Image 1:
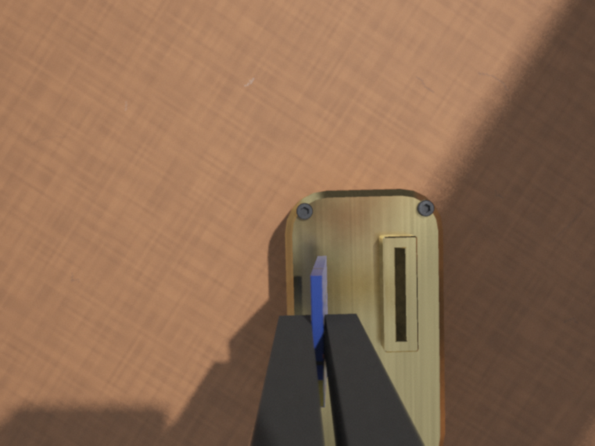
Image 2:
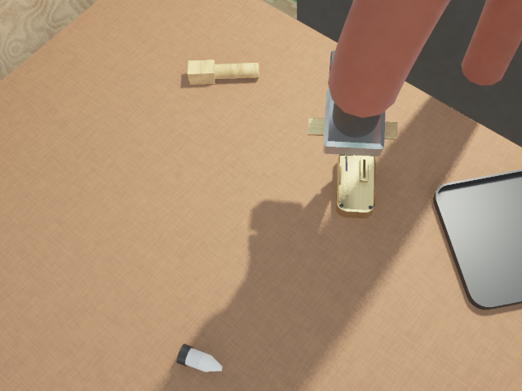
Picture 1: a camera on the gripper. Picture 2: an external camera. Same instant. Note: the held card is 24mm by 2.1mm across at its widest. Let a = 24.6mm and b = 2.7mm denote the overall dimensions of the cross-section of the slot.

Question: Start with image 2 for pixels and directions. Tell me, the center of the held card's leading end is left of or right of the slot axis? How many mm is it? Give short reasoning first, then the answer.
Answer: Leading end at (346, 162), slot at (364, 168)
Gap along the axis ≈ 11.0 mm
Pushed straight in, it lands at (346, 167)
Its miss has a component of 18.2 px left
Scale that way ≈ 0.86 px/mm
Offset = 18.2 / 0.86 = 21.2 mm
So: left, 21.2 mm
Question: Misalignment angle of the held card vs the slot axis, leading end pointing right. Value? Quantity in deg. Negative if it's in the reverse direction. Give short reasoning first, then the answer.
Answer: Leading end at (346, 162)
10 mm back along its center line: (346, 158)
If it were straight, that would be at (347, 158)
The difference has a component of 0.8 px left
At about 0.88 px/mm, that's 0.8 / 0.88 = 0.9 mm
Its rear end leans asin(0.9 / 10) = 5° that way, so its leading end points right
So: +5
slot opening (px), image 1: (401, 294)
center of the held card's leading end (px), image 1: (323, 305)
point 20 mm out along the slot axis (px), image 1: (420, 311)
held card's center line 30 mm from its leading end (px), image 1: (318, 339)
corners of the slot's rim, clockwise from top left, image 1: (395, 248), (405, 248), (406, 340), (396, 340)
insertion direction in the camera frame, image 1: [-0.01, -0.05, 1.00]
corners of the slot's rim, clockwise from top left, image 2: (363, 159), (365, 159), (365, 177), (363, 177)
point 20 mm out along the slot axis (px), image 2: (366, 159)
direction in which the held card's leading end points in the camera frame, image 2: [0.15, 0.45, 0.88]
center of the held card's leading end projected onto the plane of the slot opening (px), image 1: (320, 296)
